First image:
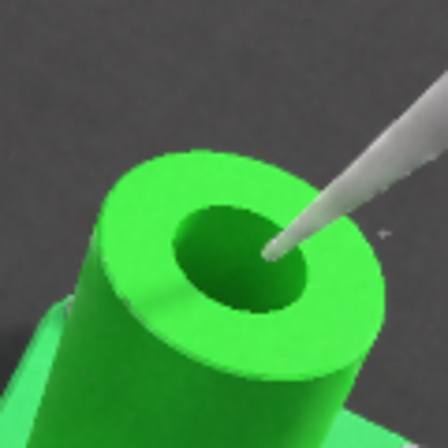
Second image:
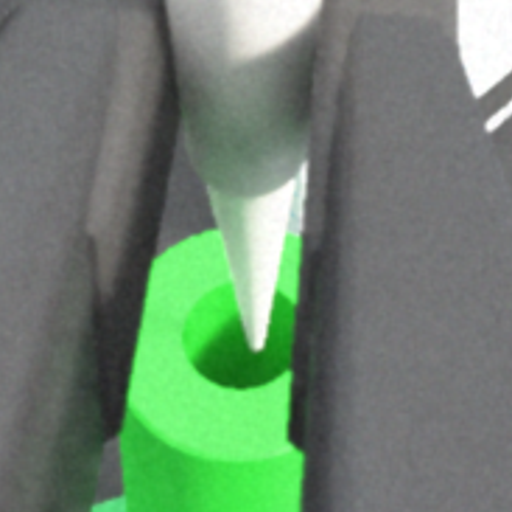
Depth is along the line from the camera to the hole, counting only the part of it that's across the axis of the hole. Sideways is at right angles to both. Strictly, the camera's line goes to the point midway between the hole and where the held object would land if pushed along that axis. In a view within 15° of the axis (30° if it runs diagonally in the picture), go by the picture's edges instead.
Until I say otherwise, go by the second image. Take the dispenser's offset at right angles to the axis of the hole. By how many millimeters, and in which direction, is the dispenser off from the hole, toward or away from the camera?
1.9 mm toward the camera
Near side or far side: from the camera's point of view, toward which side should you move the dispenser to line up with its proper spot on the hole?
Far side
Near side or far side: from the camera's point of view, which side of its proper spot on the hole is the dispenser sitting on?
Near side
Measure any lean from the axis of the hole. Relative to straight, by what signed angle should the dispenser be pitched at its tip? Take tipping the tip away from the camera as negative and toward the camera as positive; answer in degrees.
+17°
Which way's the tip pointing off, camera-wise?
Away from the camera.
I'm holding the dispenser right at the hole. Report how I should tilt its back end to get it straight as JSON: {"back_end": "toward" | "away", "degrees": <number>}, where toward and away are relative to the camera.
{"back_end": "away", "degrees": 17}
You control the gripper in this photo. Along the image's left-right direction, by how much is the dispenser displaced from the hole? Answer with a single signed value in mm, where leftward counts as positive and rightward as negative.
-1.2 mm
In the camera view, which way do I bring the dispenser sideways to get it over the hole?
To the left
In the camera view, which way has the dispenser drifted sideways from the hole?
To the right
